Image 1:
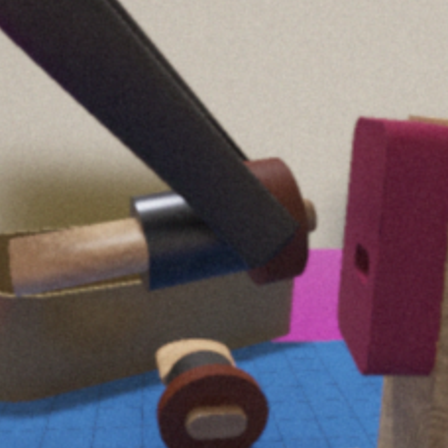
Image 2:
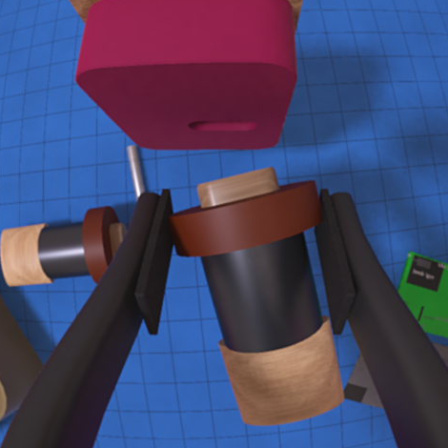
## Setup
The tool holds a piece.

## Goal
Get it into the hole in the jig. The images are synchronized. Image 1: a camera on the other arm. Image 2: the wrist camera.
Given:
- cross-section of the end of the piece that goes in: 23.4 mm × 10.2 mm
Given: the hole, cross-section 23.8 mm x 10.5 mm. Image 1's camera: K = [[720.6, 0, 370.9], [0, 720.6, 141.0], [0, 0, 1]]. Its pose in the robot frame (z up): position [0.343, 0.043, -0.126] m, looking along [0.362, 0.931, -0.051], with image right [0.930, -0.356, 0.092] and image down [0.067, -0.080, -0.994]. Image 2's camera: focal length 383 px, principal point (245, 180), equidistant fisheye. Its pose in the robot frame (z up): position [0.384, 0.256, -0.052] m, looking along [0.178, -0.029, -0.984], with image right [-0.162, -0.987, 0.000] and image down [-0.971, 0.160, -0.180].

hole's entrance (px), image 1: (361, 262)
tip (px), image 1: (304, 212)
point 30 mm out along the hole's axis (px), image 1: (267, 258)
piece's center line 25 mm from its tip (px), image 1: (224, 227)
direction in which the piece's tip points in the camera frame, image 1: [0.90, -0.13, 0.42]
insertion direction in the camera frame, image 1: [0.98, 0.08, 0.21]
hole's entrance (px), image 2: (222, 125)
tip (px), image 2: (234, 175)
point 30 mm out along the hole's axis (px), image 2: (221, 213)
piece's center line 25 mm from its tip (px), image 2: (255, 258)
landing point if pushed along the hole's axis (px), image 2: (235, 109)
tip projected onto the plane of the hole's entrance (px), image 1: (369, 216)

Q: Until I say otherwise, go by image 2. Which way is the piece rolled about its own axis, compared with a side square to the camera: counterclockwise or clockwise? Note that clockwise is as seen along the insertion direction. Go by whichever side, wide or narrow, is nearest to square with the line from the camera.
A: counterclockwise

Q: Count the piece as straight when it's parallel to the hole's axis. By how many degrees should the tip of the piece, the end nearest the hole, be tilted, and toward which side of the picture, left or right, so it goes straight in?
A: 14.2° to the right

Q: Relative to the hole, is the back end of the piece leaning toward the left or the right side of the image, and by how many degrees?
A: Toward the right side, 14.2 degrees

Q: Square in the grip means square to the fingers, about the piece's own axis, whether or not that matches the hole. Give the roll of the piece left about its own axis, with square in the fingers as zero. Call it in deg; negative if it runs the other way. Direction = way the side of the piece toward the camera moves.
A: 1.1

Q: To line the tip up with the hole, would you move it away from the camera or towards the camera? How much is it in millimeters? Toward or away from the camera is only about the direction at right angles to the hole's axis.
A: 16.1 mm away

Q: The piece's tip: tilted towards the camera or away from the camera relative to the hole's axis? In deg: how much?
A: 11.0 degrees towards

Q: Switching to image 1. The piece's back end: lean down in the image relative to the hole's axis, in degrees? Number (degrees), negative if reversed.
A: 13.7

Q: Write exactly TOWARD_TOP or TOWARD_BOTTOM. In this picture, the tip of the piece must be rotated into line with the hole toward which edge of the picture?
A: TOWARD_BOTTOM

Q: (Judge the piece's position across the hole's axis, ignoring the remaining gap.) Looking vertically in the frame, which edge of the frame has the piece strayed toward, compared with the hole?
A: The top edge

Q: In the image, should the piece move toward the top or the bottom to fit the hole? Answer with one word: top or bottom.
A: bottom
